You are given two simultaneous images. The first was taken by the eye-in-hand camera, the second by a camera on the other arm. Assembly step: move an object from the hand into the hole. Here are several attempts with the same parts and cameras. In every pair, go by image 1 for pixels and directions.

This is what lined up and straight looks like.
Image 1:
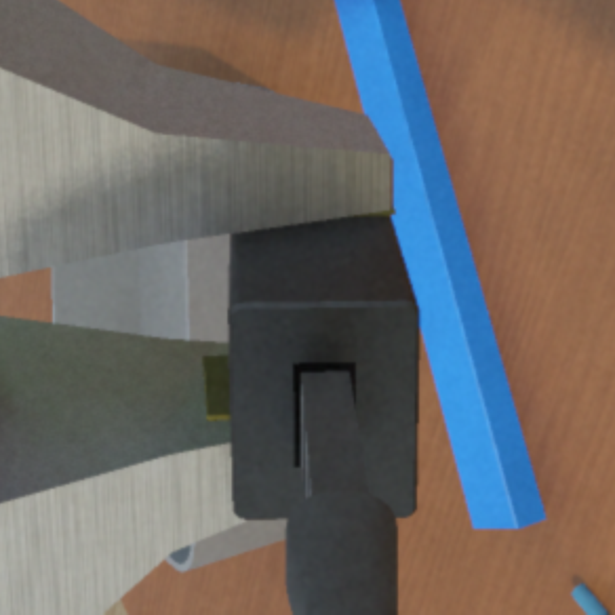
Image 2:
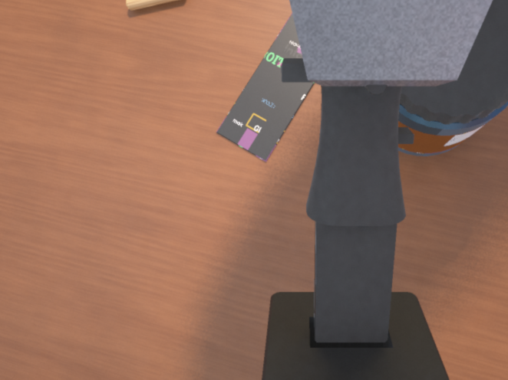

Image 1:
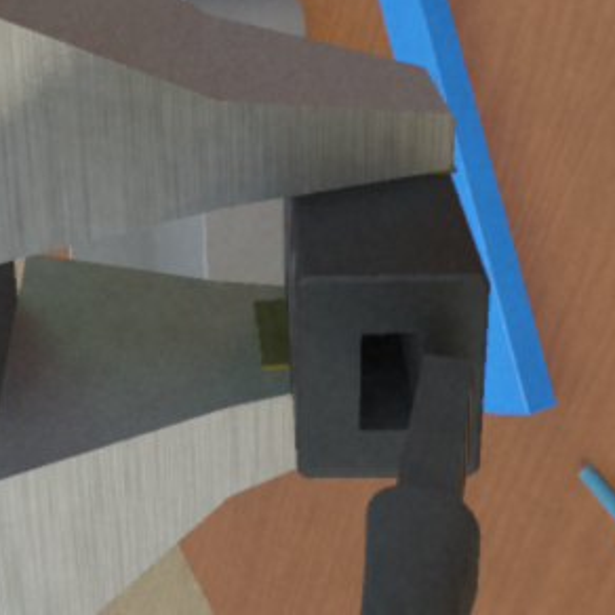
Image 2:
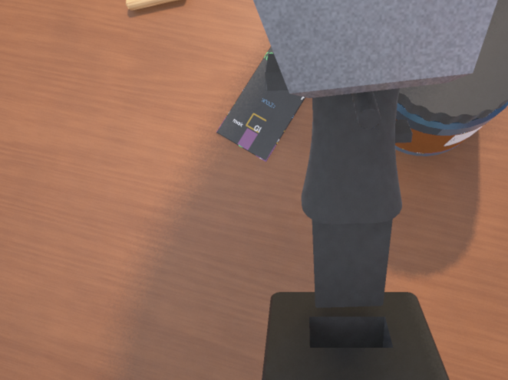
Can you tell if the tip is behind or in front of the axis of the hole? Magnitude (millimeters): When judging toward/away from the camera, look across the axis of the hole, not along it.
1 mm behind

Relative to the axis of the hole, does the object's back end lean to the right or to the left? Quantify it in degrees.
15 degrees left

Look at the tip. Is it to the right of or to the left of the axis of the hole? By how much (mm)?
5 mm right

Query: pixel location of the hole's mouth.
[391, 382]

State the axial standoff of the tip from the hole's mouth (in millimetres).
2

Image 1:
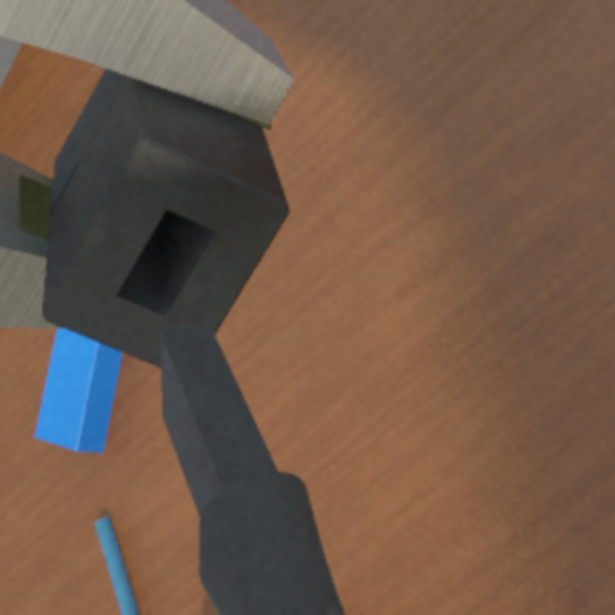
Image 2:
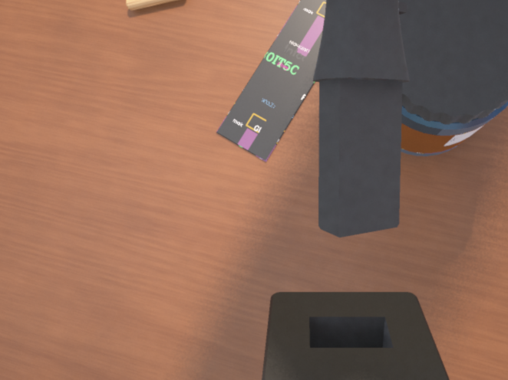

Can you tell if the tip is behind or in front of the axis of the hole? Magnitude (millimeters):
1 mm behind

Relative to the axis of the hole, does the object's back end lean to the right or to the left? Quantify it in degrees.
11 degrees right

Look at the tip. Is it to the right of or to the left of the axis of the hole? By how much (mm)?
1 mm right

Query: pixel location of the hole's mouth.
[165, 263]

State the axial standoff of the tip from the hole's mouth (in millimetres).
15

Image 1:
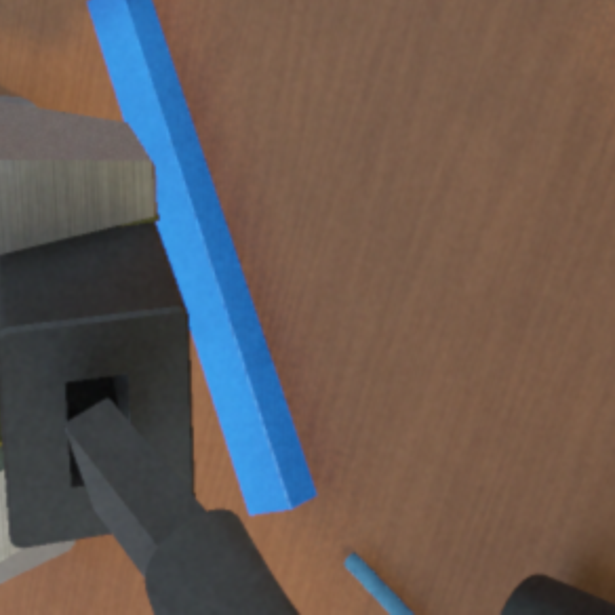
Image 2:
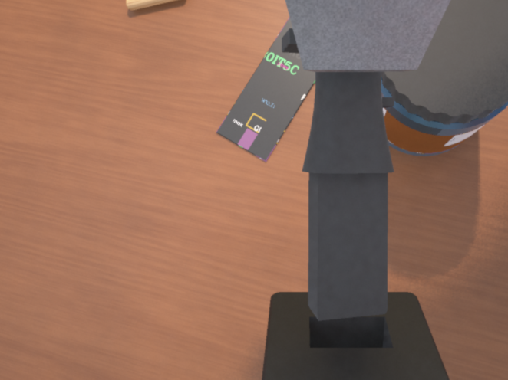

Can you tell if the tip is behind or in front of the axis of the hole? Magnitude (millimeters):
1 mm in front

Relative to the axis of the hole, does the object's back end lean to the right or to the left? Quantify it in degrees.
19 degrees right

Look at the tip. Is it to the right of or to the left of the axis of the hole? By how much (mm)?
0 mm

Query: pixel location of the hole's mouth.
[99, 431]

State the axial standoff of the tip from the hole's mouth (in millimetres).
4
